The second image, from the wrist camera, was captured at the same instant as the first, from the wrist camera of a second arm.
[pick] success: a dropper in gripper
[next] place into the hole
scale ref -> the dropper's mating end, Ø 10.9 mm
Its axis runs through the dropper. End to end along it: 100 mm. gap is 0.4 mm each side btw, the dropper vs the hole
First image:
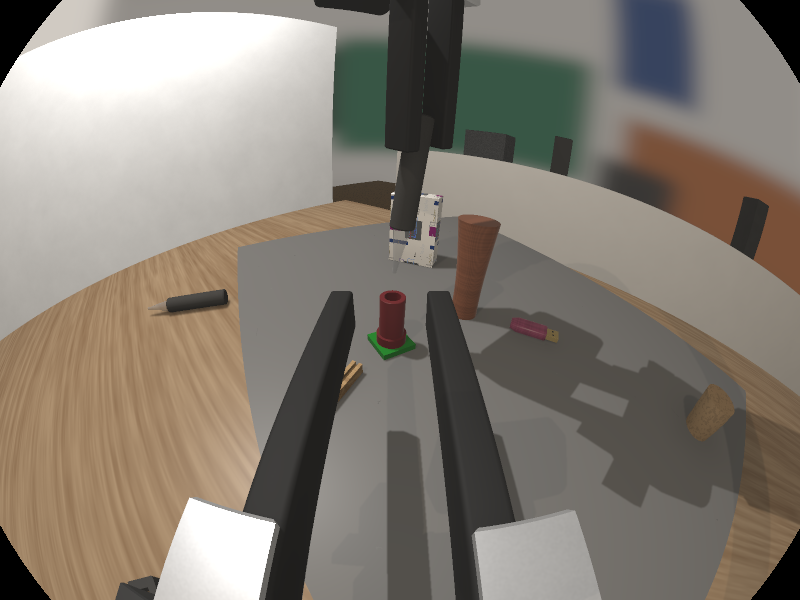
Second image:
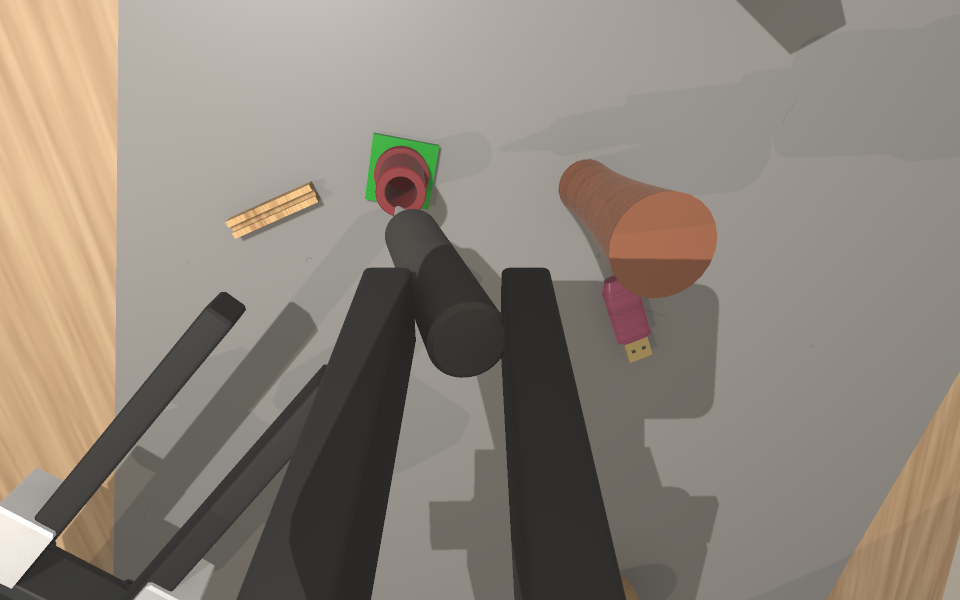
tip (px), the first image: [394, 272]
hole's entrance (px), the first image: [392, 296]
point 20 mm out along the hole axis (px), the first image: [393, 270]
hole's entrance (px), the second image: [400, 192]
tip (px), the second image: [398, 209]
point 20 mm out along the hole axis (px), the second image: [400, 206]
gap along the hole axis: 18.7 mm
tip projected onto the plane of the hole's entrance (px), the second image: [398, 196]
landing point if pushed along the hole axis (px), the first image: [393, 297]

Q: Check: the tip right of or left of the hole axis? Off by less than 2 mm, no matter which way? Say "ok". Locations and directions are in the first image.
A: ok

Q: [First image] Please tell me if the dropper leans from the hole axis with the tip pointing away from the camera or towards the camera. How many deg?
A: 5° towards

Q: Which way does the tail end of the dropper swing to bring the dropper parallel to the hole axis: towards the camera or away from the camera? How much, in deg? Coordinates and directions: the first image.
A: 5° towards

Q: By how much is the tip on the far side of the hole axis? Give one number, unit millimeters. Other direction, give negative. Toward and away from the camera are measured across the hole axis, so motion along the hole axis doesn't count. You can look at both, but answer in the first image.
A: -1.5

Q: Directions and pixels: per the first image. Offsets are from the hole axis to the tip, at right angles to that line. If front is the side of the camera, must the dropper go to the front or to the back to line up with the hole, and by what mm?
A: To the back, 1.5 mm.

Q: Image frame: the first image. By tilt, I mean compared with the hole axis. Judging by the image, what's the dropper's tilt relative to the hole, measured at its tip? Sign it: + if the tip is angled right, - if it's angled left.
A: -6°

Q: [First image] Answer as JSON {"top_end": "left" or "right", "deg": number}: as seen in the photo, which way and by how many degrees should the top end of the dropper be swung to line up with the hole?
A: {"top_end": "left", "deg": 6}
